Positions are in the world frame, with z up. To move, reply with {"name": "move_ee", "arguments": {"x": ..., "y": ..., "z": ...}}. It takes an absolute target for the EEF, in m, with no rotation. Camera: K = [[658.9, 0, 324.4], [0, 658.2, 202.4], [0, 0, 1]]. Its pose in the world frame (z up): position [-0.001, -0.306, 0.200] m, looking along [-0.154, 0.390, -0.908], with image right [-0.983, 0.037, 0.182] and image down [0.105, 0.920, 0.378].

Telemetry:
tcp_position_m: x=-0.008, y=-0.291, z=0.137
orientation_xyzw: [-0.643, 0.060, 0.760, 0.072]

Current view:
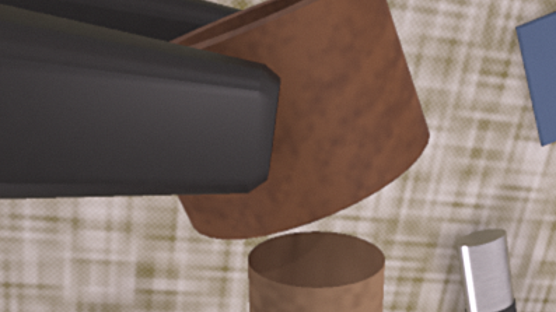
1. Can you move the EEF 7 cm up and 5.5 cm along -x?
{"name": "move_ee", "arguments": {"x": -0.063, "y": -0.291, "z": 0.207}}
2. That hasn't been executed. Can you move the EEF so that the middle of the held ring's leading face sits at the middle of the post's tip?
{"name": "move_ee", "arguments": {"x": -0.008, "y": -0.284, "z": 0.141}}
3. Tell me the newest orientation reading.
[-0.643, 0.060, 0.760, 0.072]
